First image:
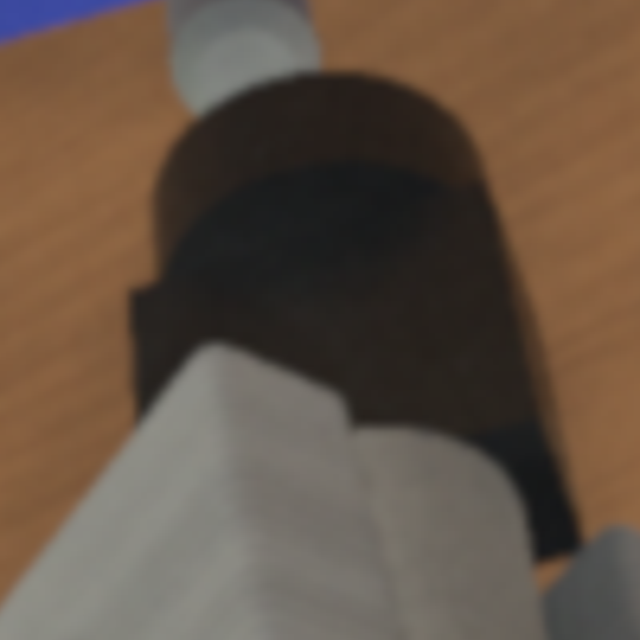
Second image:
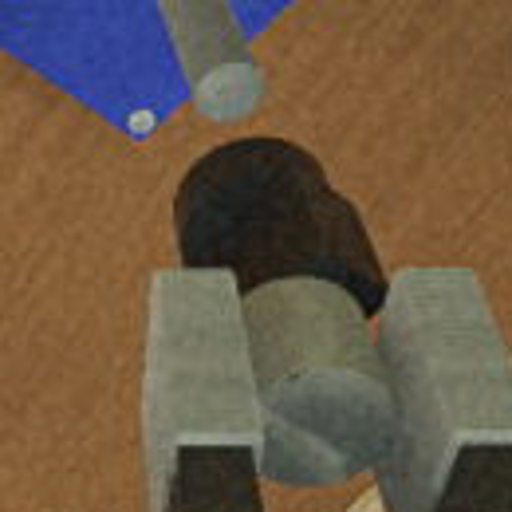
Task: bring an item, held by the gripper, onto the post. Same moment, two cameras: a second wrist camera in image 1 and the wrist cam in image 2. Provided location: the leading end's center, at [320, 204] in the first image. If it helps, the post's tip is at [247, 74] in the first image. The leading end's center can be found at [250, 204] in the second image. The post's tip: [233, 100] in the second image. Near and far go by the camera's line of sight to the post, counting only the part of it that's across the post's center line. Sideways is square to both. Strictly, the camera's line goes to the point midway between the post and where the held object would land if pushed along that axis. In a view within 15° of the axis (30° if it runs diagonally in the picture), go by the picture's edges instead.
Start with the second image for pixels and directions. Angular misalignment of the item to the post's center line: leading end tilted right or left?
Right
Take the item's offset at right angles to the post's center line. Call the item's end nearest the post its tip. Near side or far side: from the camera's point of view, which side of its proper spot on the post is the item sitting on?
Far side
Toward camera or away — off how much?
1.3 mm away from the camera.
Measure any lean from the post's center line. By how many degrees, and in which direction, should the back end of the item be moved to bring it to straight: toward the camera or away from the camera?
10.5°, away from the camera
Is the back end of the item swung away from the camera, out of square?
No
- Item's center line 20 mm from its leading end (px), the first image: [350, 407]
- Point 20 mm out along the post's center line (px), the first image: [265, 198]
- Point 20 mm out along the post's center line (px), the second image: [265, 179]
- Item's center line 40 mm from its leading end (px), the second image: [303, 380]
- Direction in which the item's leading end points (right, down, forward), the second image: [-0.03, -0.62, 0.78]
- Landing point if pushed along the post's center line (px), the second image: [215, 114]
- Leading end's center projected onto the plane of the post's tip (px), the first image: [294, 64]
